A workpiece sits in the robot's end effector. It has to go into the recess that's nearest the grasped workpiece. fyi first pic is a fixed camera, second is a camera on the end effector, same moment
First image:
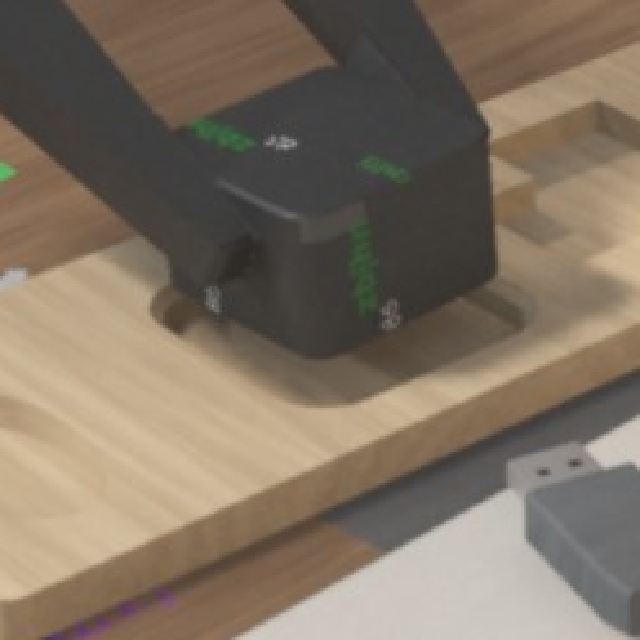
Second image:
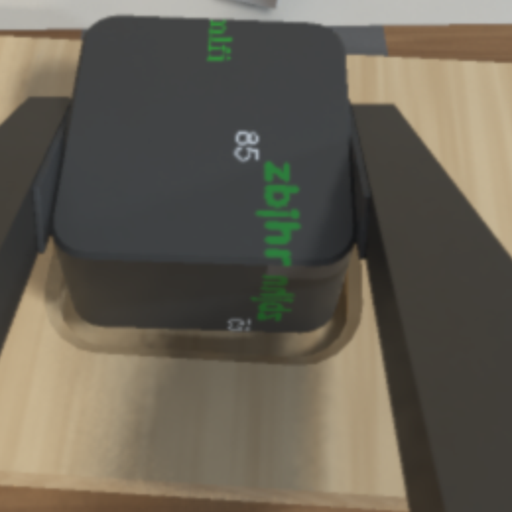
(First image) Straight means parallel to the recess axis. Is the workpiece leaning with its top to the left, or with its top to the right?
Top to the left

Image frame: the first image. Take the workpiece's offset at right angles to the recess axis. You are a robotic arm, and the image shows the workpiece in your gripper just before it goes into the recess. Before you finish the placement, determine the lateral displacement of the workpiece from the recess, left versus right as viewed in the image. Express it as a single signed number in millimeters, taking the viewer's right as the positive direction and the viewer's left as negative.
-1.2 mm

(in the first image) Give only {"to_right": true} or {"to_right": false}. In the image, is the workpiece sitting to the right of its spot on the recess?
{"to_right": false}

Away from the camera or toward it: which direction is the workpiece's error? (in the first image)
Away from the camera.

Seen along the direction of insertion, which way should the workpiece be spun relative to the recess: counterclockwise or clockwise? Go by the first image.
It should be spun clockwise.

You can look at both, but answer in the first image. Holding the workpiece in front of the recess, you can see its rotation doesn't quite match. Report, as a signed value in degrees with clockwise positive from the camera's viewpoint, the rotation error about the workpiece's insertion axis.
-2 degrees

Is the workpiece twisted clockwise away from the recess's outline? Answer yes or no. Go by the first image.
No
